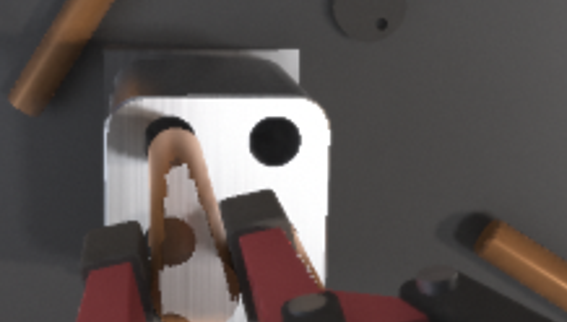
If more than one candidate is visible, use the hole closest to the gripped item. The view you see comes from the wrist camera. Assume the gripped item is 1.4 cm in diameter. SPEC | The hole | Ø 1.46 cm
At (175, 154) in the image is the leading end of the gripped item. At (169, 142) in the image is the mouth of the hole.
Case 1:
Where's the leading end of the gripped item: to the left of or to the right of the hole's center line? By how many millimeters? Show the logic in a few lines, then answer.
Tip at (175, 154), hole at (169, 142)
Gap along the axis ≈ 12.3 mm
Pushed straight in, it lands at (173, 142)
Its miss has a component of 4.2 px to the right
Scale that way ≈ 3.71 px/mm
Offset = 4.2 / 3.71 = 1.1 mm
Answer: right, 1.1 mm
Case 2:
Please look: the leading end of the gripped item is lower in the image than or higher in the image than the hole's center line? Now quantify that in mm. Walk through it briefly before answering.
Tip at (175, 154), hole at (169, 142)
Gap along the axis ≈ 12.3 mm
Pushed straight in, it lands at (173, 142)
Its miss has a component of 0.8 px toward the bottom of the picture
Scale that way ≈ 3.6 px/mm
Offset = 0.8 / 3.6 = 0.2 mm
Answer: lower, 0.2 mm
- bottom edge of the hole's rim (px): (169, 168)
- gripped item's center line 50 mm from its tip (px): (184, 214)
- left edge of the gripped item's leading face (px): (150, 154)
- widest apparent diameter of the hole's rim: 54 px
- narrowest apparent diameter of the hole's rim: 52 px
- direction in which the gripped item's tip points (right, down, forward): [0.00, -0.21, 0.98]
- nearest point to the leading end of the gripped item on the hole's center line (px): (171, 153)
